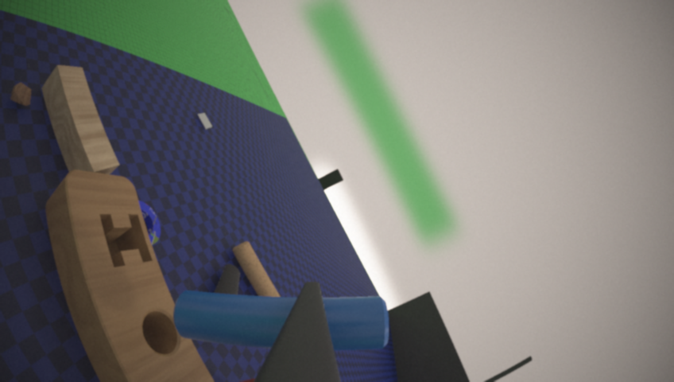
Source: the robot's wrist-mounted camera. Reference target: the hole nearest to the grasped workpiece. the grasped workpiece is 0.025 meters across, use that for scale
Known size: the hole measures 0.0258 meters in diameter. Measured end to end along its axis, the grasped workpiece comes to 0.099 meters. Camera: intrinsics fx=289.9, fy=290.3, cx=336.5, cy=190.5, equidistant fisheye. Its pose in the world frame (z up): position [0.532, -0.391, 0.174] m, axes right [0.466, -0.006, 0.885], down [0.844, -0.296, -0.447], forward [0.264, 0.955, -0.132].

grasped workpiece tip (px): (183, 313)
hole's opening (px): (162, 332)
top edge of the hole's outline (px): (153, 310)
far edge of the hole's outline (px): (176, 326)
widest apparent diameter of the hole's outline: 45 px
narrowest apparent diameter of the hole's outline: 32 px
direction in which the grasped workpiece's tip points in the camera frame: [-1.00, 0.02, 0.01]

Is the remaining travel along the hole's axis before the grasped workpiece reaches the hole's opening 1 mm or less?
no
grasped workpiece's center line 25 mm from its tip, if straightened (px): (217, 300)
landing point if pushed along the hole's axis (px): (155, 324)
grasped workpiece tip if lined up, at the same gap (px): (191, 322)

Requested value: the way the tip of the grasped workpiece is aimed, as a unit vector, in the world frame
[-0.45, 0.01, -0.89]

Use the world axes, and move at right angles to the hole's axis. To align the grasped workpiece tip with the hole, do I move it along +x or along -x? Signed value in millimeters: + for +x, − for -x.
6.0

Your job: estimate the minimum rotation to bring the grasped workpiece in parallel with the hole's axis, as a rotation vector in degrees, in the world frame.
[0, -27, 0]

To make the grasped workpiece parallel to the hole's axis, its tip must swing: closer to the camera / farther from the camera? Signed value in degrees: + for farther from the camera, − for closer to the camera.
13

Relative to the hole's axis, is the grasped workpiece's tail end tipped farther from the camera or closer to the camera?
farther

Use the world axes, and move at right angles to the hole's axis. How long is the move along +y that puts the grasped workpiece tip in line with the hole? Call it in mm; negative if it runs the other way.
0.0

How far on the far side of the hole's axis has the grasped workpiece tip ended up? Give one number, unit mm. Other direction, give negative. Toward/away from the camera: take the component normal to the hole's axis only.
-2.8

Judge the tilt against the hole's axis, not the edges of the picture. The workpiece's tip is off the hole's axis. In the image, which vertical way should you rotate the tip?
Down

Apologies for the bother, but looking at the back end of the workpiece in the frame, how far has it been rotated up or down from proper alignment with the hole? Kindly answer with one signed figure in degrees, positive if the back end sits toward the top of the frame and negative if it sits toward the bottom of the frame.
-24°

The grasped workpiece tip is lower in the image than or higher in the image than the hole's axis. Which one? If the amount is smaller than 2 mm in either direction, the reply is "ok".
higher

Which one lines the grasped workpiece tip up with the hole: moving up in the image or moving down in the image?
down
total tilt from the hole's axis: 27 degrees
